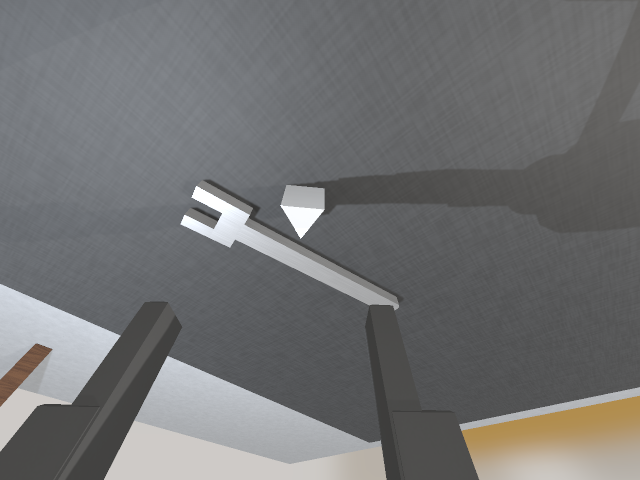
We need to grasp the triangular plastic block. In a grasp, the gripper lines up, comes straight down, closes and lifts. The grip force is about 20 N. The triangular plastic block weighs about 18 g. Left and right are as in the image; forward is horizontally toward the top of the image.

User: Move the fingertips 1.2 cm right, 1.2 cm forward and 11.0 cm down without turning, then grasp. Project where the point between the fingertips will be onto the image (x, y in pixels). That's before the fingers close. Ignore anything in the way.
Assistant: [306, 196]

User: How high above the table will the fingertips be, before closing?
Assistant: 1.5 cm

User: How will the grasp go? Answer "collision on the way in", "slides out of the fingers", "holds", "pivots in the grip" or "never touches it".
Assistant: holds

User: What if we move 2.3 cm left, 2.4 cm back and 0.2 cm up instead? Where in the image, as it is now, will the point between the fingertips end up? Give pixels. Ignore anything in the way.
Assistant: [236, 341]

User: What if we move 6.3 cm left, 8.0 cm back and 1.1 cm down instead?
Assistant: [204, 364]
